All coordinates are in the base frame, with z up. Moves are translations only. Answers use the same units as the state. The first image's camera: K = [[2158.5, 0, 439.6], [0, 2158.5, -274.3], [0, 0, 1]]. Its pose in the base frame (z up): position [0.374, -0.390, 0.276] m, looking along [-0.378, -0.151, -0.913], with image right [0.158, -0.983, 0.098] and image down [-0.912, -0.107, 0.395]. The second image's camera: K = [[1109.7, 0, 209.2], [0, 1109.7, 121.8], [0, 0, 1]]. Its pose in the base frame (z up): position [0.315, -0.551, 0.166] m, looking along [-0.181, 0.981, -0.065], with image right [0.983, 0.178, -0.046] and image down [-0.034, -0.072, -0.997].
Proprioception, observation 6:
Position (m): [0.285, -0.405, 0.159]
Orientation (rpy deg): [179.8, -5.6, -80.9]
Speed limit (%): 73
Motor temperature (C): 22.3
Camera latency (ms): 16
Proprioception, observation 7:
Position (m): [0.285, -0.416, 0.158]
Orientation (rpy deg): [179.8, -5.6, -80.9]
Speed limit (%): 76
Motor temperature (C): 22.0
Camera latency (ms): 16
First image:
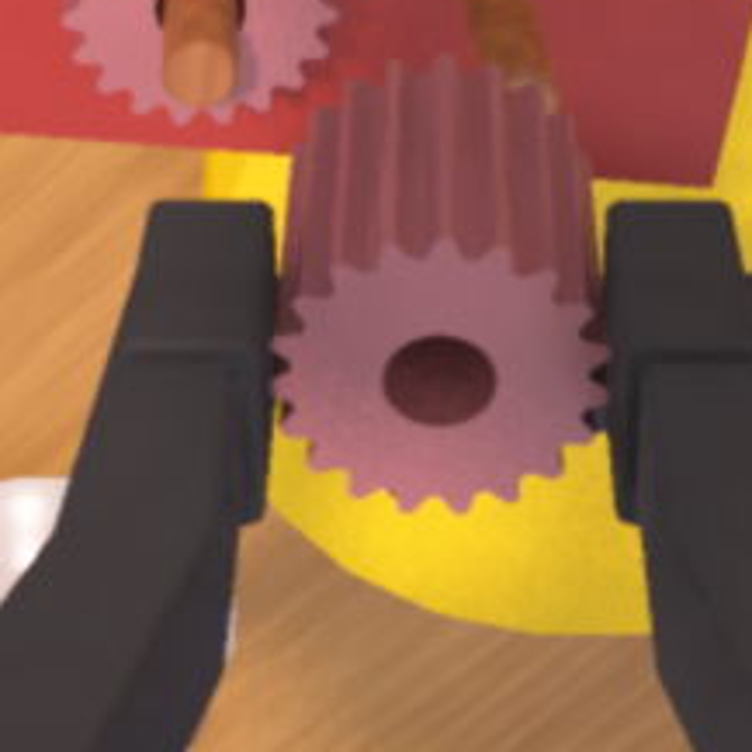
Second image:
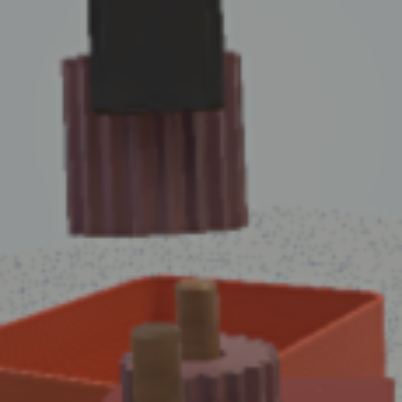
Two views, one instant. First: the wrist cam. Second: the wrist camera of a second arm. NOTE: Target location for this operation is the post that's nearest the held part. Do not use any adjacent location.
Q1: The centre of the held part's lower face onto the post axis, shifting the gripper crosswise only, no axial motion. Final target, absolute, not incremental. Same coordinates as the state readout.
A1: [0.286, -0.424, 0.158]
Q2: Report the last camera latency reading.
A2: 16 ms
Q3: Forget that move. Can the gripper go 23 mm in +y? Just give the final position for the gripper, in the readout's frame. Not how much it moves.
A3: [0.285, -0.393, 0.158]
